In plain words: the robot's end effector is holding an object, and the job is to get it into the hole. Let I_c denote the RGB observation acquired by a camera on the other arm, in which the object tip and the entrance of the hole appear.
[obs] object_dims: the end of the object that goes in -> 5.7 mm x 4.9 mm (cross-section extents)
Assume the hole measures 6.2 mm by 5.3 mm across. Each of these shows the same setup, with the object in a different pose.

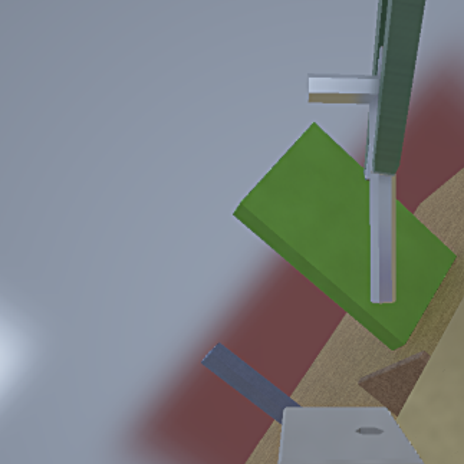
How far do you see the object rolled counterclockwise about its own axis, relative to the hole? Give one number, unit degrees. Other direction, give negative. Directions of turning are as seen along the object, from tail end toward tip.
+3
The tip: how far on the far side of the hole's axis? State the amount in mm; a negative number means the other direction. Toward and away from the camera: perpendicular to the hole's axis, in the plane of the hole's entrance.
+17.4
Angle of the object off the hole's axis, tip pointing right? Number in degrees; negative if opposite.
+2
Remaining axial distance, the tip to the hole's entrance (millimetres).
25.0 mm

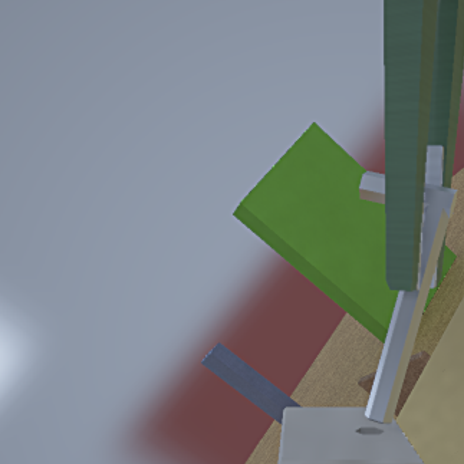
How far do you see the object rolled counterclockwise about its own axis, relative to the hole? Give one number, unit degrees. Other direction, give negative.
-21
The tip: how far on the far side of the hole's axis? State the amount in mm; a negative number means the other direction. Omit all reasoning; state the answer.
-0.4
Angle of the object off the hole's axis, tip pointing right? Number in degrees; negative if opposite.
-14
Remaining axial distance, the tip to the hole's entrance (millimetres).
2.3 mm

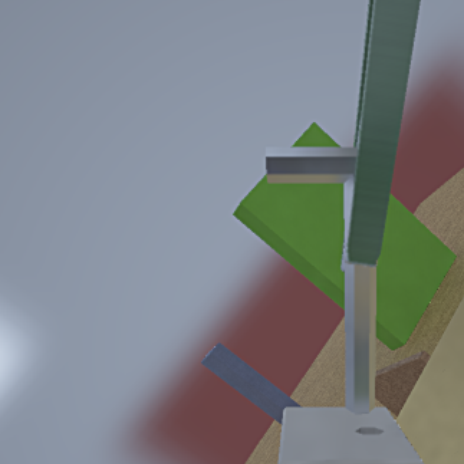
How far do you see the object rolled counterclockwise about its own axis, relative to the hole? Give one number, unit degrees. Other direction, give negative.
-1
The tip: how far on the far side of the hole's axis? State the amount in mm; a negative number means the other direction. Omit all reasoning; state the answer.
-3.9
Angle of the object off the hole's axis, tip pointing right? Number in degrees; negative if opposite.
+1
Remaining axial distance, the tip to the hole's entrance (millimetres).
5.3 mm

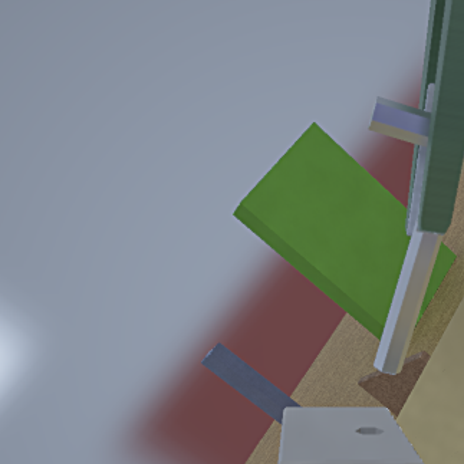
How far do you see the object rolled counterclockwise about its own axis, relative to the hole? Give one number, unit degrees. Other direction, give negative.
-1
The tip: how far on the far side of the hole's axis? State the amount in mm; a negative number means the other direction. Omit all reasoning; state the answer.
+0.5
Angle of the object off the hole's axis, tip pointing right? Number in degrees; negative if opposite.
-15
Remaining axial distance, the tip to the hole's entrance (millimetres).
12.4 mm

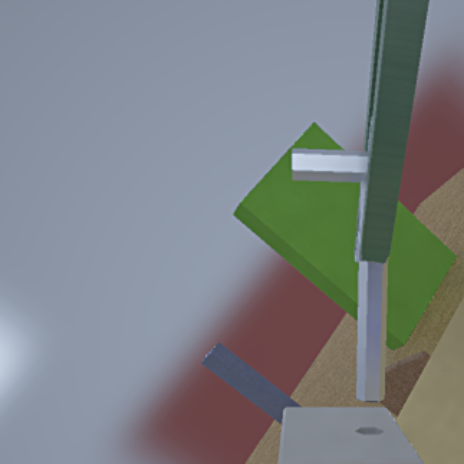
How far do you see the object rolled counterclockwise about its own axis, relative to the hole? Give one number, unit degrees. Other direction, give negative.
0
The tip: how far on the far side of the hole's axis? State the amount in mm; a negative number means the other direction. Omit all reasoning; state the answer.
0.0
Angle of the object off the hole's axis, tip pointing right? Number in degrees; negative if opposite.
0
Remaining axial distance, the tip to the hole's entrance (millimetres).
6.4 mm

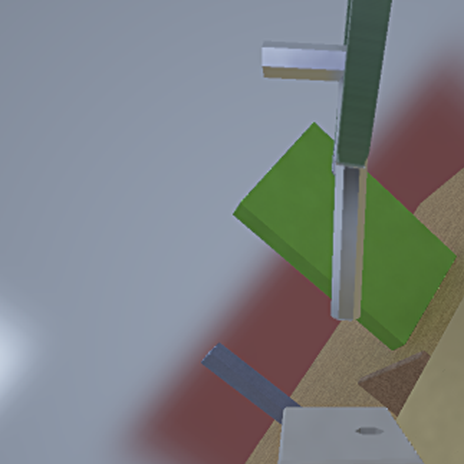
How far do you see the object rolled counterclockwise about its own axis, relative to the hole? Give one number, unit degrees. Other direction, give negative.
-4
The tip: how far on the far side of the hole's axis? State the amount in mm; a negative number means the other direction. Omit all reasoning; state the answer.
-0.4
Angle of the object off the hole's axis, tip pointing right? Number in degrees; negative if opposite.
-1
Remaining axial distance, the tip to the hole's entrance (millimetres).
22.6 mm

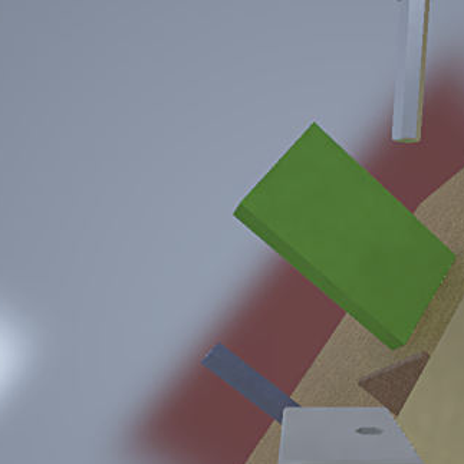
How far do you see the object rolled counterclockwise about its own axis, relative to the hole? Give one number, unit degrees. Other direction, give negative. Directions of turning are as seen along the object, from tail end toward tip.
0
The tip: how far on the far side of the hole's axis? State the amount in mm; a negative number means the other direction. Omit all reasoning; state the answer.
+5.7
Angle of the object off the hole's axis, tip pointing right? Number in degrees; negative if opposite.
-2
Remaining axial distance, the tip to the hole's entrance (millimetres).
57.1 mm
